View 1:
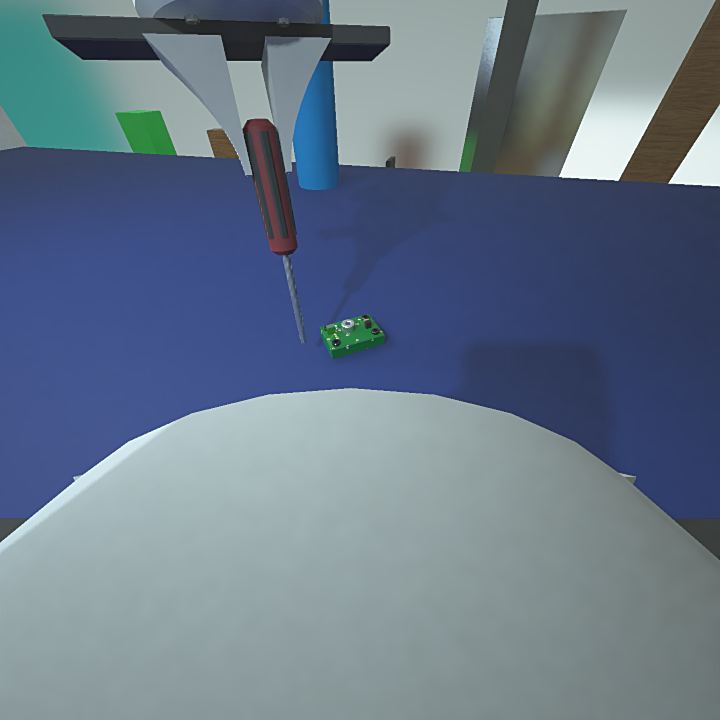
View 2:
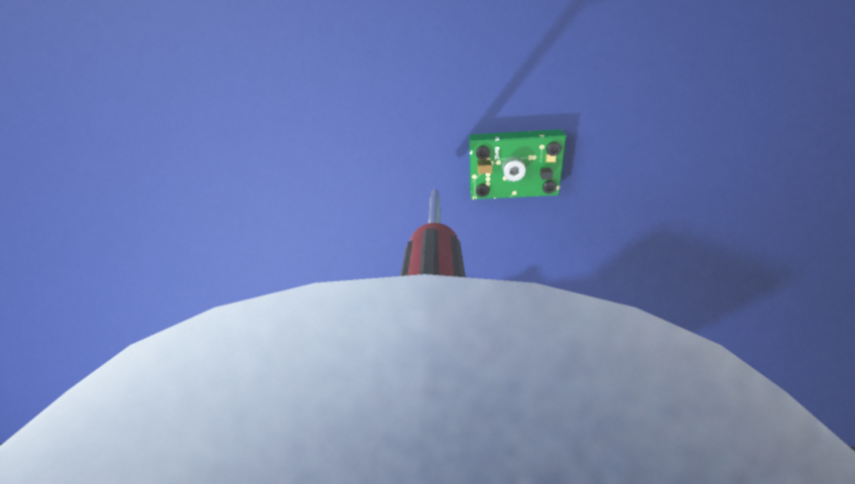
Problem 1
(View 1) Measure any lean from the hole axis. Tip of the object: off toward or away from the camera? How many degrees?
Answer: Toward, 12°
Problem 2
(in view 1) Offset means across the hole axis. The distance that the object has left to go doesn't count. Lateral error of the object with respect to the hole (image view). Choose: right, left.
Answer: Left
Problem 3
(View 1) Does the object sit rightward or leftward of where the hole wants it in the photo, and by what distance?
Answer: Leftward, 34 mm
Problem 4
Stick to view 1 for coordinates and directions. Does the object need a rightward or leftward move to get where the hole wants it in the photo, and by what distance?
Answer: Rightward, 34 mm
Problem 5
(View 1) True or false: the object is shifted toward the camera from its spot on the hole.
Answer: True
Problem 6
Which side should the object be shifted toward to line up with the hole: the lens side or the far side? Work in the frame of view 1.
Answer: the far side
